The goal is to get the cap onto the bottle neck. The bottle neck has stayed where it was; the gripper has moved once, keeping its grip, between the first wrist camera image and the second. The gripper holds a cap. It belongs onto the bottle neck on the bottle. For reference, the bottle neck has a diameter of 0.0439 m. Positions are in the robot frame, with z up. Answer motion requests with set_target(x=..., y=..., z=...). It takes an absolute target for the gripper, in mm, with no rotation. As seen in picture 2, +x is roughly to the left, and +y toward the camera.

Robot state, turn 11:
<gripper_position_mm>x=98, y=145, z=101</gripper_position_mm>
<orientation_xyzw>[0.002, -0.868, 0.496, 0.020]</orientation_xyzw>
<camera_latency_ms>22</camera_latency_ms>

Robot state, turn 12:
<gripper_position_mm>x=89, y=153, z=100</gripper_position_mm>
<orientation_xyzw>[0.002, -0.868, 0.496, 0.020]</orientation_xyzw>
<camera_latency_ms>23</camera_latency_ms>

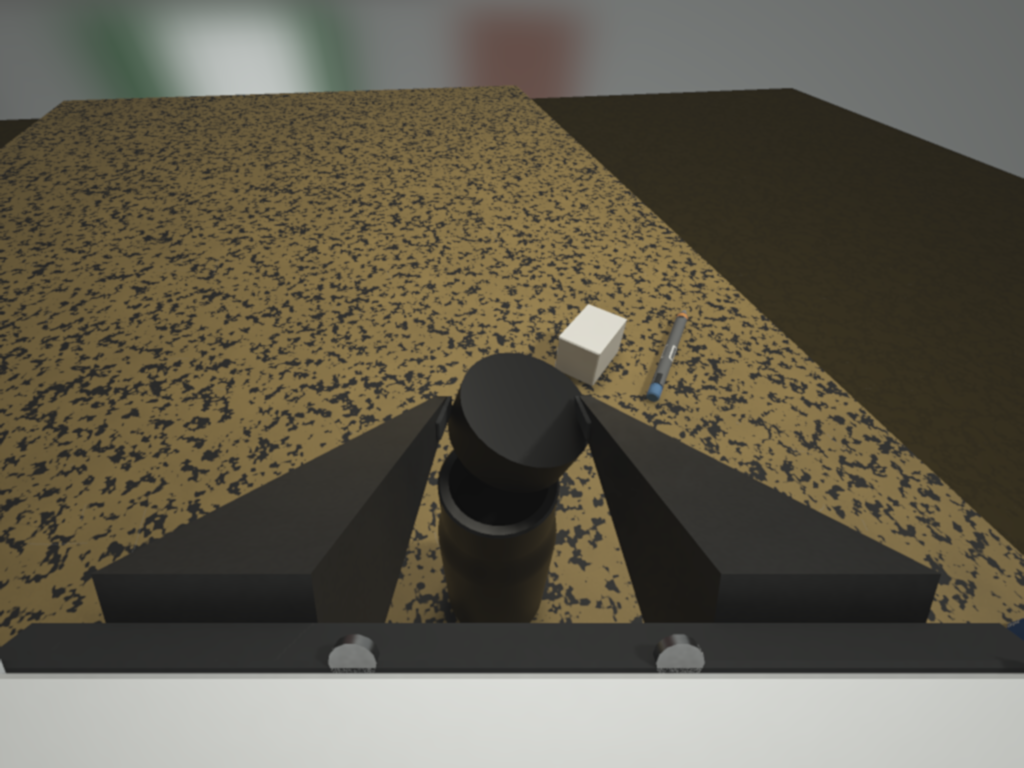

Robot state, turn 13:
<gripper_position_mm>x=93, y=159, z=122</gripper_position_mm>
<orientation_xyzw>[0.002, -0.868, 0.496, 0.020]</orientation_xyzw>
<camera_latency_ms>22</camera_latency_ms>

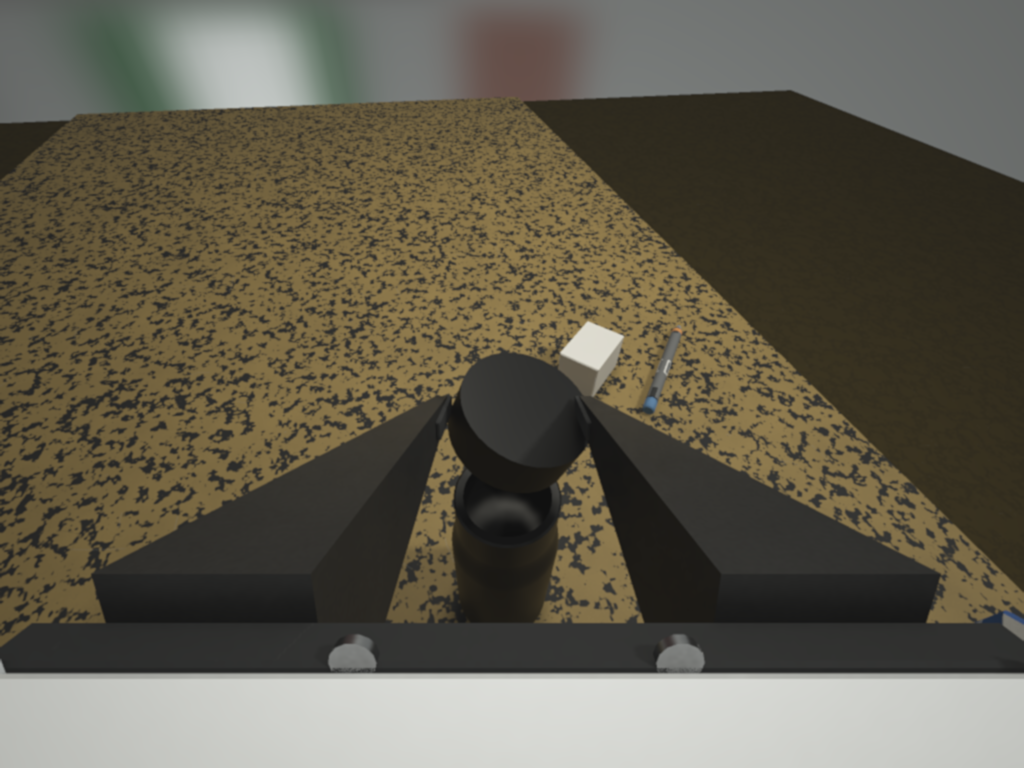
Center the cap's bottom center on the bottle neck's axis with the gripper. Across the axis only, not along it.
set_target(x=93, y=166, z=122)

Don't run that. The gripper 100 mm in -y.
set_target(x=93, y=59, z=122)
